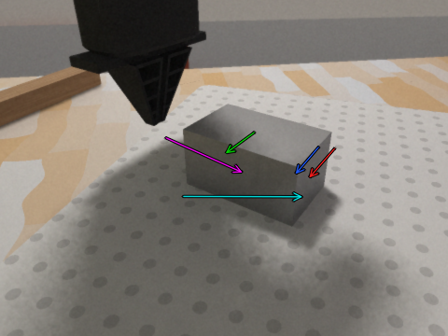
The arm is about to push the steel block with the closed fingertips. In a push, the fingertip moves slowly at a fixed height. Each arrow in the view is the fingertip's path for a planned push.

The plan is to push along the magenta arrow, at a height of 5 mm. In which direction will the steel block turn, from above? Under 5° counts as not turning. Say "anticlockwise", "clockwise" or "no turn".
no turn
